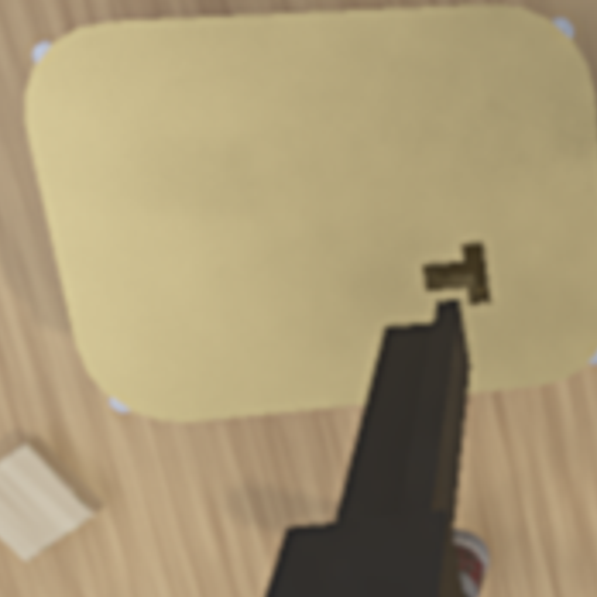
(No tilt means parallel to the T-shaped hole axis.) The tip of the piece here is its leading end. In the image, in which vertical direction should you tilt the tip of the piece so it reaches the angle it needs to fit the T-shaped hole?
Down
